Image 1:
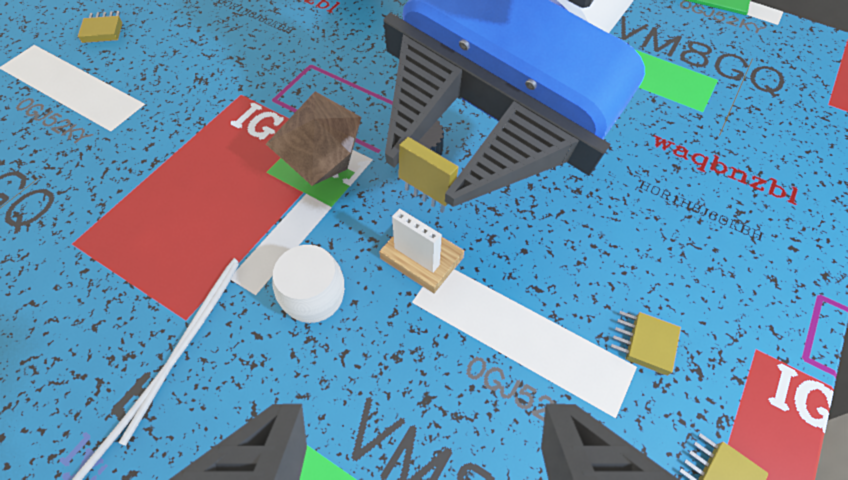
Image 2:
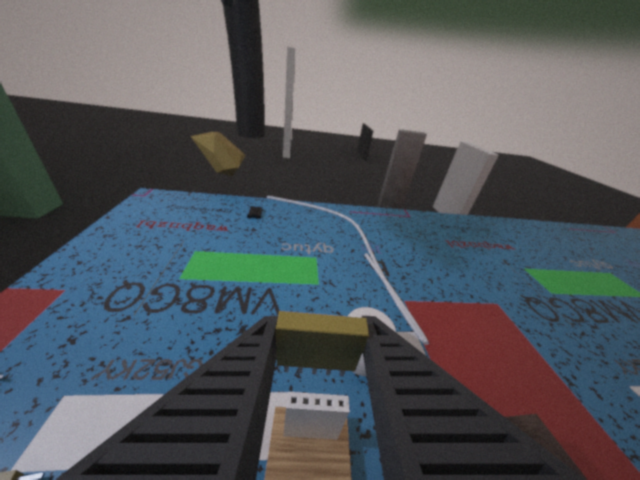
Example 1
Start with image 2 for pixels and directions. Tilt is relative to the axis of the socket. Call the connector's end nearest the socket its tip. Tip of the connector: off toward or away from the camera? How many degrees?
Away, 3°
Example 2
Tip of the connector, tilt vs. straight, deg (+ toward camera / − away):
-3°
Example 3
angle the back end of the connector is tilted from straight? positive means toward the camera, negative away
+3°
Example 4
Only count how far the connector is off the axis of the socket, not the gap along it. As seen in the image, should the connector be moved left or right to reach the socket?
Right
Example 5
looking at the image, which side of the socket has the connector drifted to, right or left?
left
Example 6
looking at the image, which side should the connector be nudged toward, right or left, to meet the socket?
right
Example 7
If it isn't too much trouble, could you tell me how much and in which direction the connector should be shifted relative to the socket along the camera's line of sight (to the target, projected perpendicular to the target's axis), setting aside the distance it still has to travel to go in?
1 mm away from the camera
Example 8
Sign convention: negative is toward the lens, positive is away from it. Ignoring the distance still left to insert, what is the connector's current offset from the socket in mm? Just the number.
-1
